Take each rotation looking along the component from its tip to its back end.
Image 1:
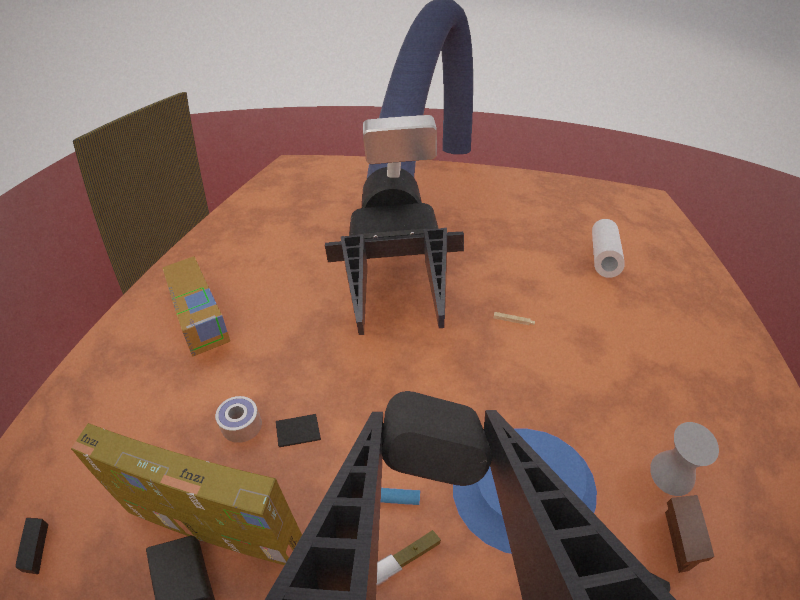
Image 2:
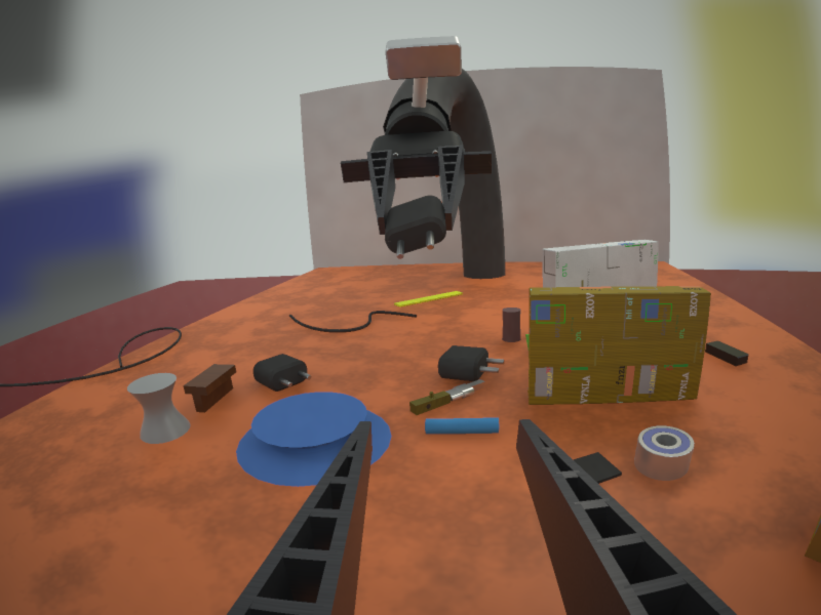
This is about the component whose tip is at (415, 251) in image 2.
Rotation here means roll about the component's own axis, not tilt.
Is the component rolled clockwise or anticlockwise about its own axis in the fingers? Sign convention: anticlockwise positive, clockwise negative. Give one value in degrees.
17
